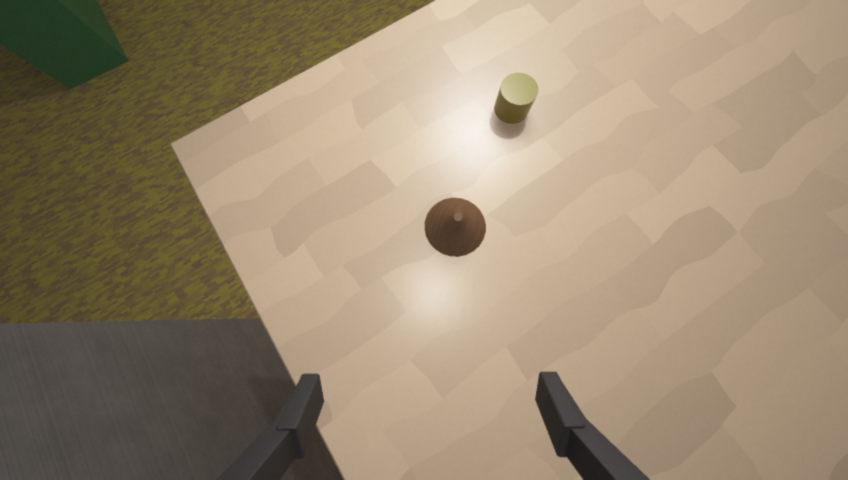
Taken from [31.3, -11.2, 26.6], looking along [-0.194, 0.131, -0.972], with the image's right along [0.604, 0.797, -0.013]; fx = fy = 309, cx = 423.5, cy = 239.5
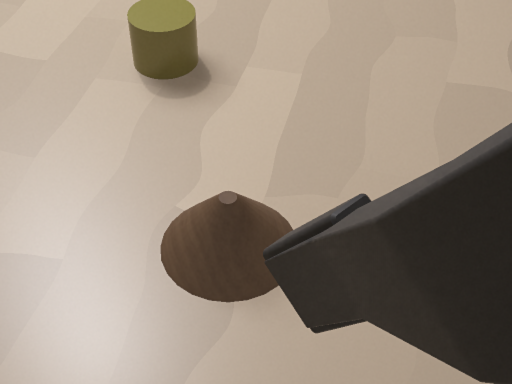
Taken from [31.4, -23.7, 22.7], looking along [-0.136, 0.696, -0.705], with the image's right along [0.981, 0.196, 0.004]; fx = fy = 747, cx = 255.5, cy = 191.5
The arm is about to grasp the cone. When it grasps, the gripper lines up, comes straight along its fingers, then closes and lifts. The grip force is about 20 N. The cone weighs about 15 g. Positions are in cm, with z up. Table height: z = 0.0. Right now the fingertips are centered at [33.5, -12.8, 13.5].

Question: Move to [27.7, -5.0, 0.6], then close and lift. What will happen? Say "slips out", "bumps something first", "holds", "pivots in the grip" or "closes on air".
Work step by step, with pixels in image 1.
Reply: Open fingertips: [410, 237] and [507, 236]
Their height above the table: 0.6 cm
Way in: clear.
The fingers overlap it by 1.0 cm from their tips.
They meet a corner or a slope.
That's too steep for friction to hold.
Answer: slips out

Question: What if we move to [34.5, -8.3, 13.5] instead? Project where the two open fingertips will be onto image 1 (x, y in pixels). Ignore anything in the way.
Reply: [429, 337] and [637, 335]

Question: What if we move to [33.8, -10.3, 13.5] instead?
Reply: [379, 353] and [588, 351]

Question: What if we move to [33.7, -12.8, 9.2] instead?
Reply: [351, 372] and [511, 370]

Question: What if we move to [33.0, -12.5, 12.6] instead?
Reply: [328, 368] and [526, 366]
